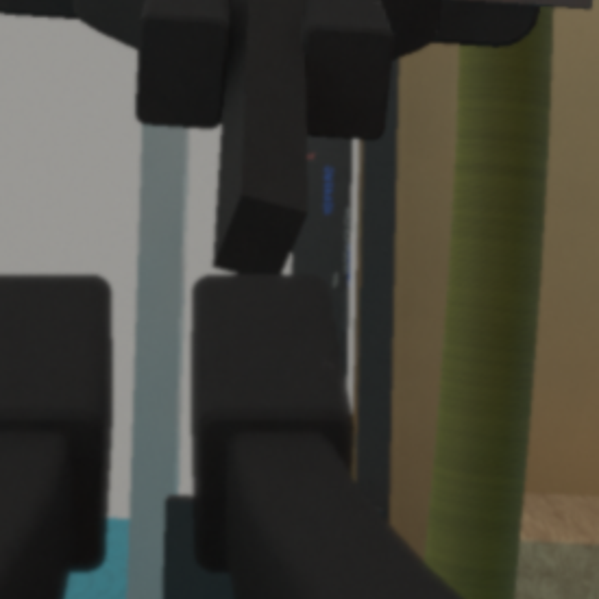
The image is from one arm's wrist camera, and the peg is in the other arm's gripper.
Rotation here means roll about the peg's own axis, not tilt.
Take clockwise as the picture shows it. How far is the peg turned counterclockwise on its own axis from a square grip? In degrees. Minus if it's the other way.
-14

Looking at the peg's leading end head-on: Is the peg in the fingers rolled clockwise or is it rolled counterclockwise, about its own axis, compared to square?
clockwise
